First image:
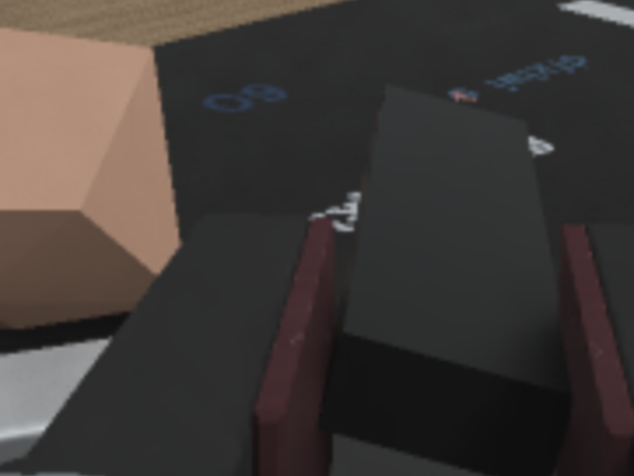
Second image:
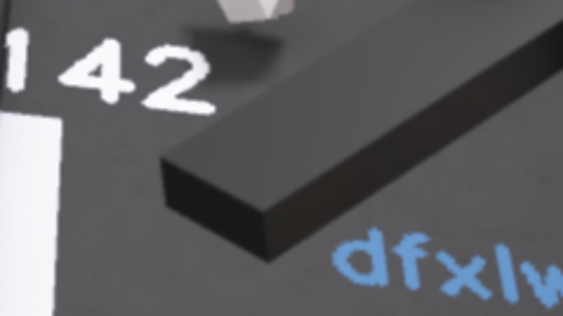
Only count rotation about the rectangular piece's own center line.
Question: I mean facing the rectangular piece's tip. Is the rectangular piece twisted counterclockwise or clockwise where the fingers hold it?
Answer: counterclockwise

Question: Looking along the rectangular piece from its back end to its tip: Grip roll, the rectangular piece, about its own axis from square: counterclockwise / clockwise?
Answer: clockwise
